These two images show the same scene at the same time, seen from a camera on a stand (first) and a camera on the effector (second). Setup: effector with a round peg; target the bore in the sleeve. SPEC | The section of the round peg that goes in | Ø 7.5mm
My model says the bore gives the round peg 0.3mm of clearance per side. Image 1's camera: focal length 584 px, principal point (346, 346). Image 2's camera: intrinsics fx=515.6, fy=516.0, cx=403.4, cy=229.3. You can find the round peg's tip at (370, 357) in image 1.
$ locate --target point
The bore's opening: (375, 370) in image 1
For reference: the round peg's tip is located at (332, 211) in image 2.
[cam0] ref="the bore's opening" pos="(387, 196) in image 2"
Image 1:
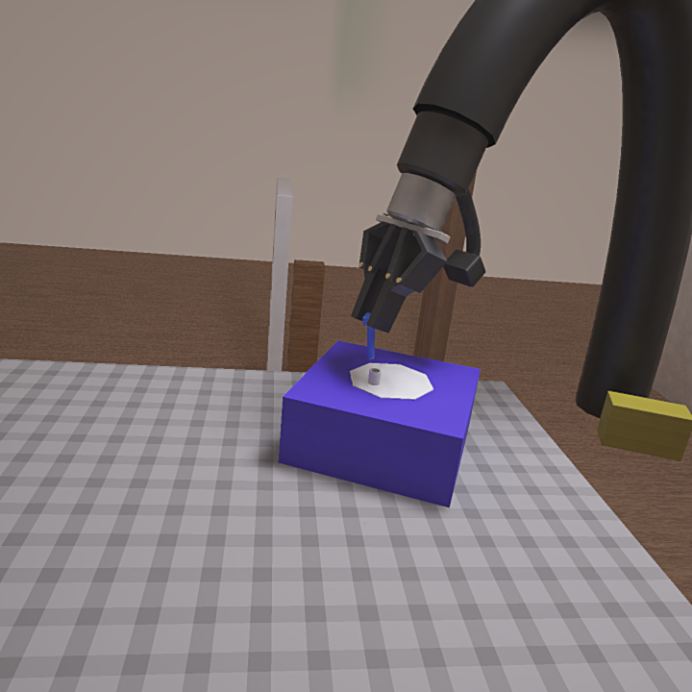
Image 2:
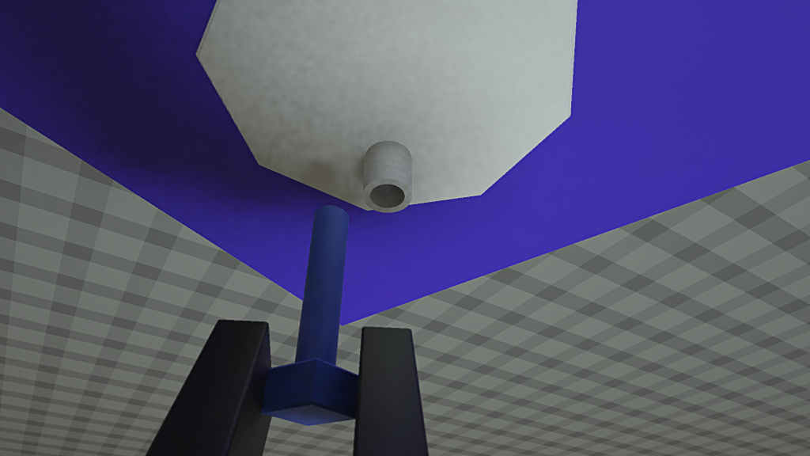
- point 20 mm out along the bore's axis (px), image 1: (378, 350)
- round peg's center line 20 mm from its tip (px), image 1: (371, 338)
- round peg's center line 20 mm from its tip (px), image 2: (322, 295)
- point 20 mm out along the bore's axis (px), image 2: (385, 266)
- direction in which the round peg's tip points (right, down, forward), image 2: [0.02, -0.84, 0.53]
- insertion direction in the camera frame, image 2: [0.00, -0.77, 0.63]
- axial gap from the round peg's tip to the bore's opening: 7.6 mm
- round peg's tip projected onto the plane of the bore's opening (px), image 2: (335, 186)
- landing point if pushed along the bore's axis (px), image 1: (369, 365)
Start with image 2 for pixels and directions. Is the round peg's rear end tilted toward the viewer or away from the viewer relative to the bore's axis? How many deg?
7° away
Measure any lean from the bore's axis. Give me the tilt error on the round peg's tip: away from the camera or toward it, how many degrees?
Toward the camera, 7°
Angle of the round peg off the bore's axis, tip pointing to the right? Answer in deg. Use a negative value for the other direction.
0
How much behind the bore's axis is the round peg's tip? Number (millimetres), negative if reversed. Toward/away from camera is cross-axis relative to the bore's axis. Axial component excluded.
-2.1
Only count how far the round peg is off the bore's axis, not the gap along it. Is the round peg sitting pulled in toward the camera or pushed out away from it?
Pulled in toward the camera, 2.1 mm.
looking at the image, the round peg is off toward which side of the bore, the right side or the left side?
the left side
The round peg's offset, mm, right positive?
-12.1 mm
